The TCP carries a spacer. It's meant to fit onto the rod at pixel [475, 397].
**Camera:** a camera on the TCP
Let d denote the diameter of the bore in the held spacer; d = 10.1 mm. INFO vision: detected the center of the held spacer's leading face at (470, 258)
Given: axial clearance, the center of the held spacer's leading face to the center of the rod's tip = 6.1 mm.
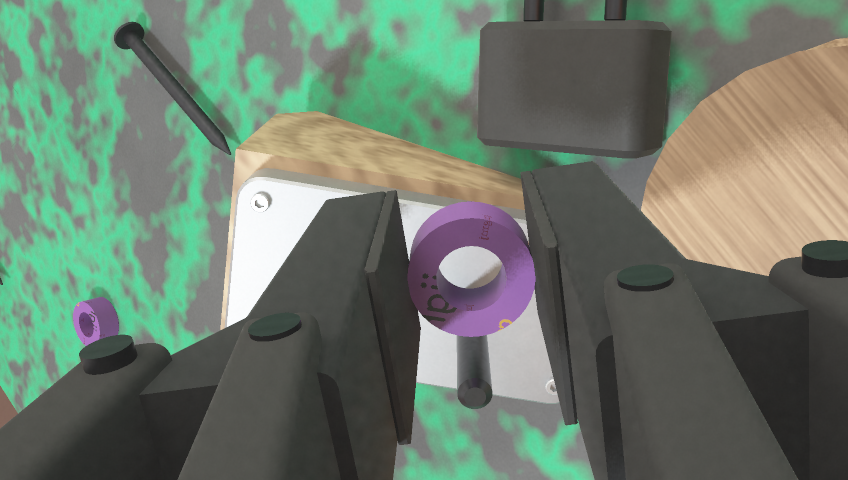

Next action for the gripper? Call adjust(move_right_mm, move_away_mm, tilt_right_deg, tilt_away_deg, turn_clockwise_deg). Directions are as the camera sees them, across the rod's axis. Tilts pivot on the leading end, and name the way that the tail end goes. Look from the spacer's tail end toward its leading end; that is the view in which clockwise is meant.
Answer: adjust(-0.4, 27.9, 0, 0, 0)
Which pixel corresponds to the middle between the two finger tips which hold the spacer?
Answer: (468, 252)
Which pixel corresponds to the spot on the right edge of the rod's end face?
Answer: (486, 396)
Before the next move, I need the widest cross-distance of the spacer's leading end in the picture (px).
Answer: 120 px
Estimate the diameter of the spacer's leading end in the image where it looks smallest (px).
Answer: 111 px
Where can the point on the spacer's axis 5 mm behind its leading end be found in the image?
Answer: (470, 270)
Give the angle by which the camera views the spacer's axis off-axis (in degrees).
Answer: 21 degrees
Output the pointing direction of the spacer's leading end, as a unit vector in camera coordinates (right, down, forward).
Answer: [0.03, -0.33, 0.94]
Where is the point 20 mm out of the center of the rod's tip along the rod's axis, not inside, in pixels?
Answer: (478, 466)
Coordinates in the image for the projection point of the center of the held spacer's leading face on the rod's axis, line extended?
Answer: (476, 416)
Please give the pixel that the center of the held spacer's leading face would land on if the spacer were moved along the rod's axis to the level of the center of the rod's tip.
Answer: (469, 245)
